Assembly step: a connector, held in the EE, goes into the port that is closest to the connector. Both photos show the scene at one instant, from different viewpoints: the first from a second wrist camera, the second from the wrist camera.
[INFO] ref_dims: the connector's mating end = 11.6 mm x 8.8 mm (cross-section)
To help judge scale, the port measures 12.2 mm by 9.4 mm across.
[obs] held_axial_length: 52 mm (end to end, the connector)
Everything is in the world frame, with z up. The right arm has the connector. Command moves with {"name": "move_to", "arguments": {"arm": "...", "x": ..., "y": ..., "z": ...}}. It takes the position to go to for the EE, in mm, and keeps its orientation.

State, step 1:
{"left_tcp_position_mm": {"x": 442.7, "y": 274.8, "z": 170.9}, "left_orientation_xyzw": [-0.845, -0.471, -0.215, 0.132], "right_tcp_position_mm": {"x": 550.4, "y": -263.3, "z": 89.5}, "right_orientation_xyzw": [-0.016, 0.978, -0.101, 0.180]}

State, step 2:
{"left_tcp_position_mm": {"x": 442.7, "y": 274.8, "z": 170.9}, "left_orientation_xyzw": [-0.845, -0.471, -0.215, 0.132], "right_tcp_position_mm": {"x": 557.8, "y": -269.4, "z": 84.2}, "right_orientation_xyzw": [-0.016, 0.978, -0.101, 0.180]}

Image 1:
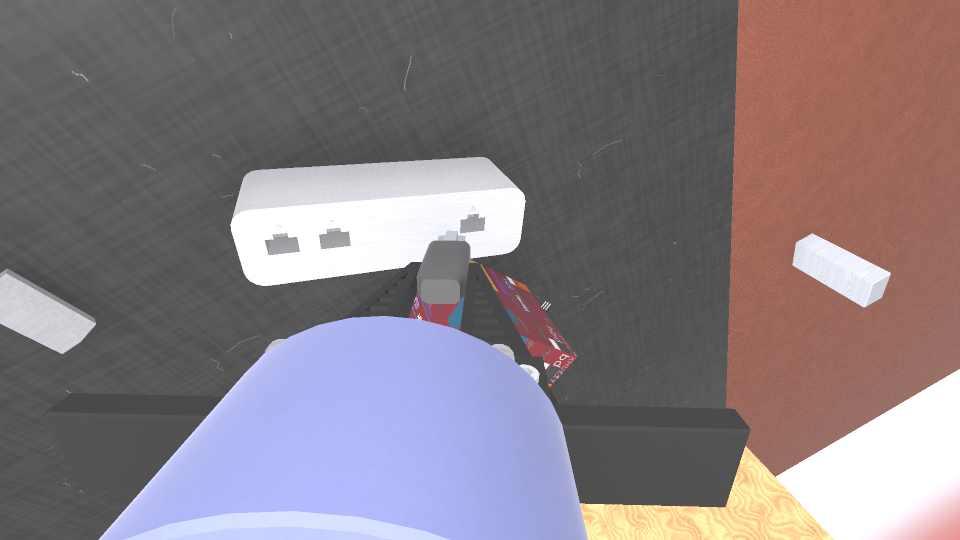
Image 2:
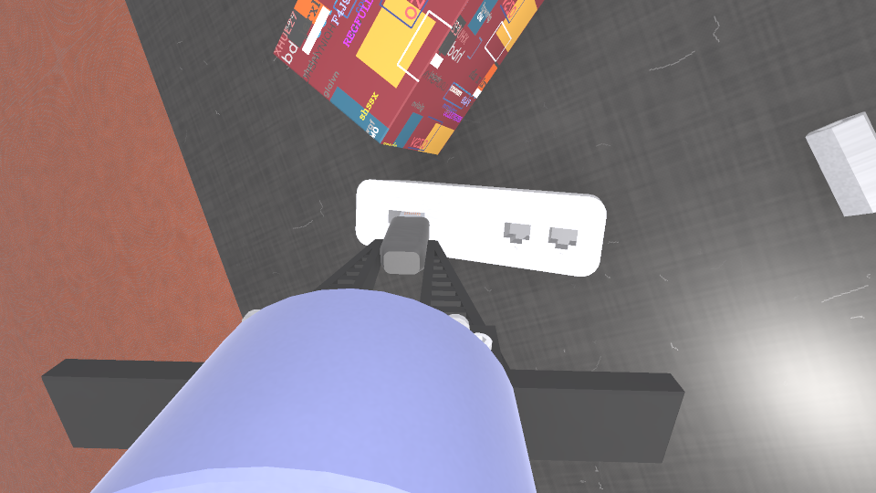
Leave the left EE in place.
{"name": "move_to", "arguments": {"arm": "left", "x": 442.7, "y": 274.8, "z": 170.9}}

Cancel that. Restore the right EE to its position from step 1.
{"name": "move_to", "arguments": {"arm": "right", "x": 550.4, "y": -263.3, "z": 89.5}}
